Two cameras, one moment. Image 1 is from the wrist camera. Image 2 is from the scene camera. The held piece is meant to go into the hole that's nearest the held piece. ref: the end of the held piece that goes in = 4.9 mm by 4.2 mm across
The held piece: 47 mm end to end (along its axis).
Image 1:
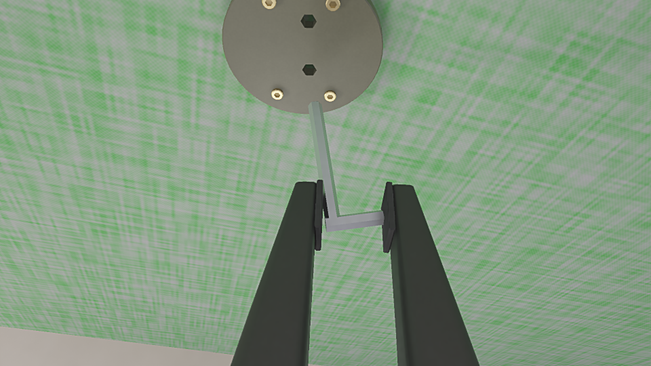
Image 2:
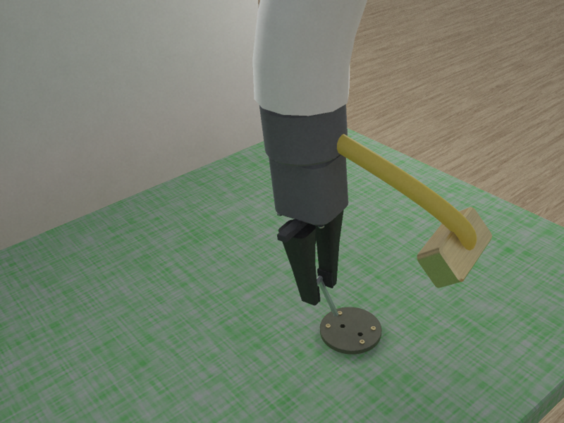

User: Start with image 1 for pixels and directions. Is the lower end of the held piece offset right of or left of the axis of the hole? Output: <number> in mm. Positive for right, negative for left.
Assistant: 3

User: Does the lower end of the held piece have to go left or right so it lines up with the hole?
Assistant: Left

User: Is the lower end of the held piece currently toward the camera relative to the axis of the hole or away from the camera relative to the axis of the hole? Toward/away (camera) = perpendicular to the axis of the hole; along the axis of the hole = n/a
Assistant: Away

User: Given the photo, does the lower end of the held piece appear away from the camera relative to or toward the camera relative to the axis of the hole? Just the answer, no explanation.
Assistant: Away

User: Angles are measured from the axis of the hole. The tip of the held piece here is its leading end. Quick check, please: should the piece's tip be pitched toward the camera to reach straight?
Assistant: No

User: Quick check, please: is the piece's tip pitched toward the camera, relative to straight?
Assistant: Yes

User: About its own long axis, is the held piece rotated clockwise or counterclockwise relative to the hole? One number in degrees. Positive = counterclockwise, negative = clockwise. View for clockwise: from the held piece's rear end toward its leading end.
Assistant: 0.7

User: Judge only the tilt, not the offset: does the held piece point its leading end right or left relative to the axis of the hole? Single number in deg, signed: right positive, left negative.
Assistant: -11.6

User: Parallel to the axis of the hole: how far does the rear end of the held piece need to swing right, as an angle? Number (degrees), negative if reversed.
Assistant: -11.6

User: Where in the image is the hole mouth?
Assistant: (309, 70)

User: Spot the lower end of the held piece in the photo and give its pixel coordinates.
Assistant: (314, 104)

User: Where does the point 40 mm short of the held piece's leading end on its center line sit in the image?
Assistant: (331, 209)

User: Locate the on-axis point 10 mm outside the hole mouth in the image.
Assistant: (307, 86)

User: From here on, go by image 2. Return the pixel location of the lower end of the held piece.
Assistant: (336, 315)

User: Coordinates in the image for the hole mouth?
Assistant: (342, 326)

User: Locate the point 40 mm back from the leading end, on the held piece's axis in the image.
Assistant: (321, 283)

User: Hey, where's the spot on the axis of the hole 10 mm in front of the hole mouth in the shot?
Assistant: (342, 318)

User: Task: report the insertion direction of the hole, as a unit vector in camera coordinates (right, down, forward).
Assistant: [0.04, 0.83, 0.56]

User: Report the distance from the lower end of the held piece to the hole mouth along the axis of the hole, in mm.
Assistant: 13 mm

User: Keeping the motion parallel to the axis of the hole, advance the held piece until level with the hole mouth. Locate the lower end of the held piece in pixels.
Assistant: (336, 325)

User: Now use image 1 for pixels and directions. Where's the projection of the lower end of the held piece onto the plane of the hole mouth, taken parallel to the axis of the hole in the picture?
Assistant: (316, 82)

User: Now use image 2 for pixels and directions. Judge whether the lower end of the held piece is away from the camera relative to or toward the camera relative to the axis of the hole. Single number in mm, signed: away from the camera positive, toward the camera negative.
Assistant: 0
